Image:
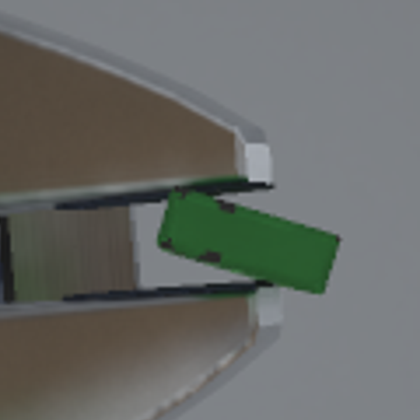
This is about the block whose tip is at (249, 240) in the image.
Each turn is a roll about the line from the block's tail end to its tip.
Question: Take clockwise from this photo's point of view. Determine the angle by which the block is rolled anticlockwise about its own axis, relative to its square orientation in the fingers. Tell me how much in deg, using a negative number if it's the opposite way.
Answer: -22

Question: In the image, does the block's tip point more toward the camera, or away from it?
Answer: Toward
